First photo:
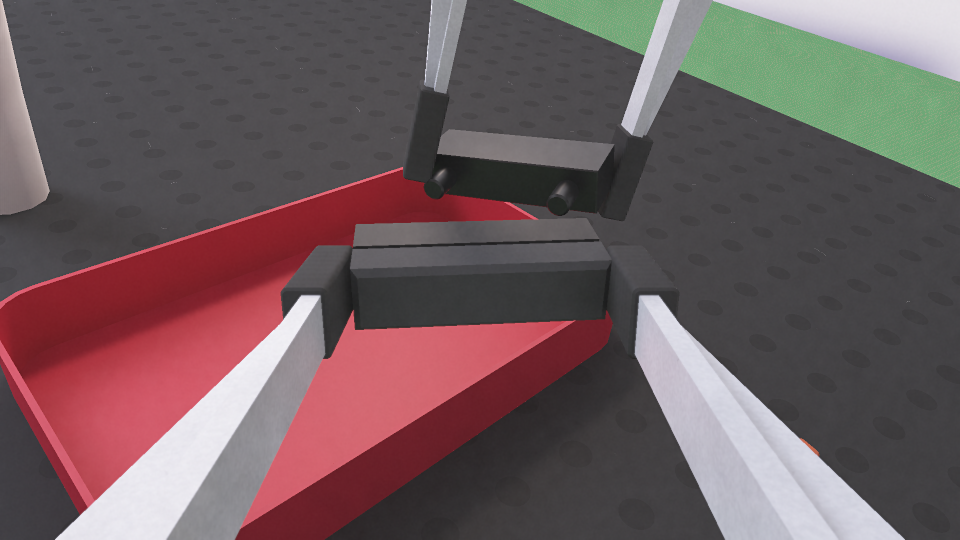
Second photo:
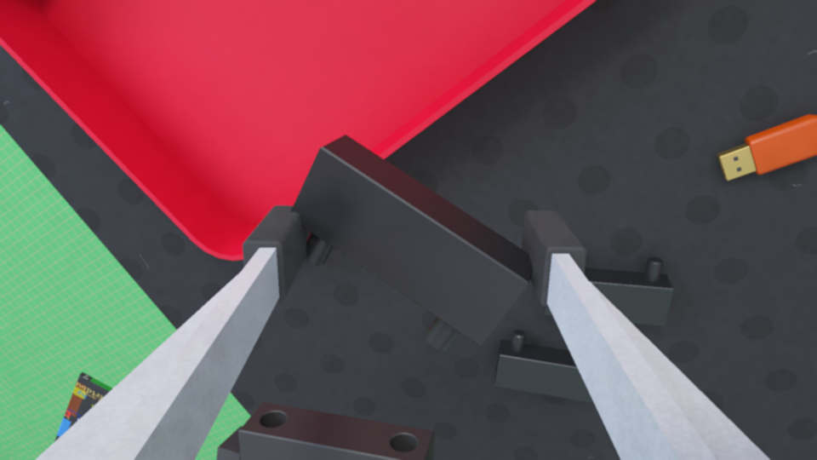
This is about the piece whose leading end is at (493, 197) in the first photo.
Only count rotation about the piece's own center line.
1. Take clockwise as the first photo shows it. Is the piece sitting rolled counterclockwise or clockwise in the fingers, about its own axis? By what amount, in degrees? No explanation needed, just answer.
20° counterclockwise
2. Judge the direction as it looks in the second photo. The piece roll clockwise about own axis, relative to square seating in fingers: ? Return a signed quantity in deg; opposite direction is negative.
20
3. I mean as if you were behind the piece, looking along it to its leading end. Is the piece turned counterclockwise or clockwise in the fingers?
clockwise
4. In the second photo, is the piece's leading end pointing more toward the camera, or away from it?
away
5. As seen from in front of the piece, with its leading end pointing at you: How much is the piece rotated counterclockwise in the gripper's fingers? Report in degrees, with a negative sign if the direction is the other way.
20
